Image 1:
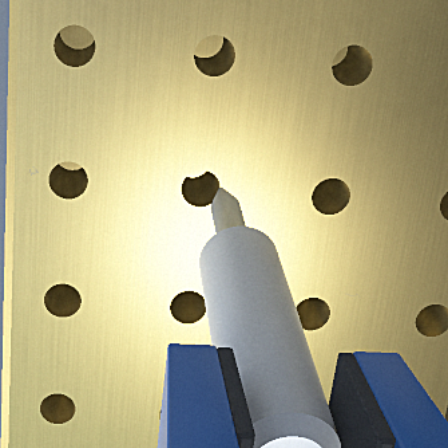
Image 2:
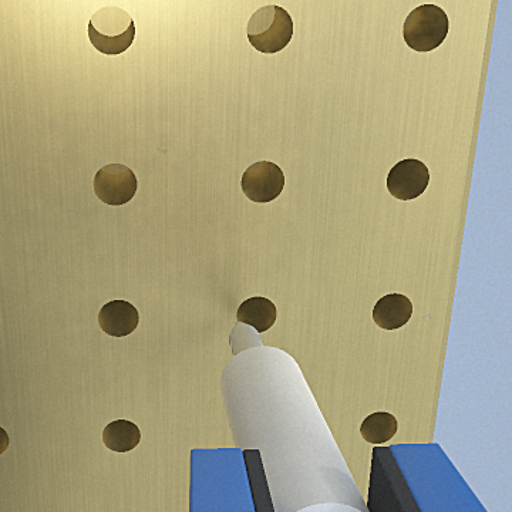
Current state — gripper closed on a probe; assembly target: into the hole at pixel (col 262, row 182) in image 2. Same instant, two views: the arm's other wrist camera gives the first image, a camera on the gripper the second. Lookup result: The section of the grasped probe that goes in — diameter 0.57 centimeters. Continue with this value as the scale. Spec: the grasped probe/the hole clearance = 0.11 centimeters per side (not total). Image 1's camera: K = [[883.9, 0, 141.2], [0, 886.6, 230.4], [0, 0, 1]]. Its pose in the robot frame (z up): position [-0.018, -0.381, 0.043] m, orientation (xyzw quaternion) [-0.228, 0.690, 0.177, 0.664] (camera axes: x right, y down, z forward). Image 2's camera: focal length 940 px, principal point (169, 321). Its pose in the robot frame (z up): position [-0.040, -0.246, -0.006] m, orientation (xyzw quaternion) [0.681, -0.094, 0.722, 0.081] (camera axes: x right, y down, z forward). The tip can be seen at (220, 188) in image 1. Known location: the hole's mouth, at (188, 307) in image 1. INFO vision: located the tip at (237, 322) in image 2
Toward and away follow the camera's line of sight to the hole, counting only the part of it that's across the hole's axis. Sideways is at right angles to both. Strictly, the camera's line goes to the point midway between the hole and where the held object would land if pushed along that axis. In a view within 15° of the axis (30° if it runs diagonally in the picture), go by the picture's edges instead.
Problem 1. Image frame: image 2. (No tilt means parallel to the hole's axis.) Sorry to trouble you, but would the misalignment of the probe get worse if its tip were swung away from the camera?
Yes
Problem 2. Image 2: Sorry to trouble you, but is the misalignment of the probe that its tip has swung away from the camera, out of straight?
Yes
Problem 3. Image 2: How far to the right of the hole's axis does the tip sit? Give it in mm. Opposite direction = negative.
-13.5
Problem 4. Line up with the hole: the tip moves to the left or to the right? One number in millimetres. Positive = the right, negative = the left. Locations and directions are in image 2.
13.5
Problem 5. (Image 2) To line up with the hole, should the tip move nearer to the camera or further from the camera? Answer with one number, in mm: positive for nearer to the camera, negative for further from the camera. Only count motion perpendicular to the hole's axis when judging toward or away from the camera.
24.6
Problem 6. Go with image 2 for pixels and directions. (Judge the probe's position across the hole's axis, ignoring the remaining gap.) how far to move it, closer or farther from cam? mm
closer, 24.6 mm
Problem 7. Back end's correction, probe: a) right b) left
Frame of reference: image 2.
b
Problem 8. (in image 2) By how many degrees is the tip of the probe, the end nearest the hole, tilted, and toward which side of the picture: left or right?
2° to the left
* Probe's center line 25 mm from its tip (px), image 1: (235, 248)
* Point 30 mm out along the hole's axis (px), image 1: (201, 380)
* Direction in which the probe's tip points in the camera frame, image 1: [-0.02, -0.46, 0.89]
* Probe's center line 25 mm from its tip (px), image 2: (256, 373)
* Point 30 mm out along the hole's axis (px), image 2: (292, 241)
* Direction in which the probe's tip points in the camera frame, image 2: [-0.06, -0.34, 0.94]
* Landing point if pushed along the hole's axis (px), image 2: (236, 319)
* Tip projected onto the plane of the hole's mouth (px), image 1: (219, 186)
